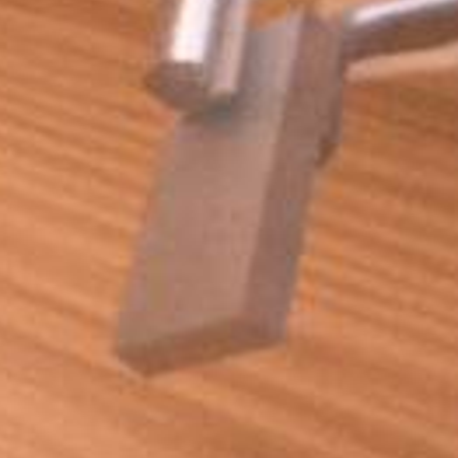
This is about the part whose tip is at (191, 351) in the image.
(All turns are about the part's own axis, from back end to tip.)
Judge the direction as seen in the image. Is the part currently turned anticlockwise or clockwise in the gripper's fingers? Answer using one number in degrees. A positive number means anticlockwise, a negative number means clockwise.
-9
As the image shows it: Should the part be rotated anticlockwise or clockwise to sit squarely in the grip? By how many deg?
9° anticlockwise
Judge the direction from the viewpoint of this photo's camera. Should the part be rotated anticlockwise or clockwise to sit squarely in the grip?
Anticlockwise
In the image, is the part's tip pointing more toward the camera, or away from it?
Toward
